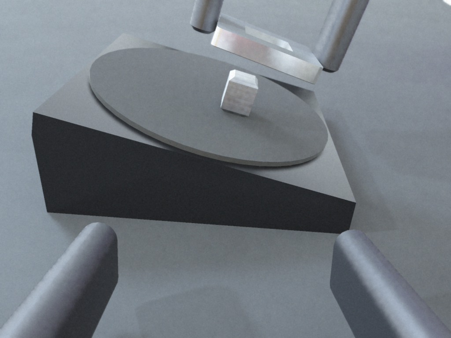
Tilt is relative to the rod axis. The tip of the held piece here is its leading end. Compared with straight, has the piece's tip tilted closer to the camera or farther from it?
Closer to the camera.
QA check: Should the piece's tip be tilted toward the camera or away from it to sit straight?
The tip should be tilted 4° away from the camera.
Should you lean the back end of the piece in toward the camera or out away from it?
toward
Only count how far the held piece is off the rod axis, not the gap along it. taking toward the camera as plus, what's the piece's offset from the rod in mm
+4.8 mm
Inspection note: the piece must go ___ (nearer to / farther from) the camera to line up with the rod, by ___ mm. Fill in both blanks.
Farther from, 4.8 mm
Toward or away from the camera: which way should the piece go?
Away from the camera
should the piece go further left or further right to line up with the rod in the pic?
further left
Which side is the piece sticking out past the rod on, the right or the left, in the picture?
right
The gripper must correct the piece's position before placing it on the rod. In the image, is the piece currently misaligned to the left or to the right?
To the right
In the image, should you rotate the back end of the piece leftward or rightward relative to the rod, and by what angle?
Leftward, 3°
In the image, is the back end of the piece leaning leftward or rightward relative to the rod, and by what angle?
Rightward, 3°
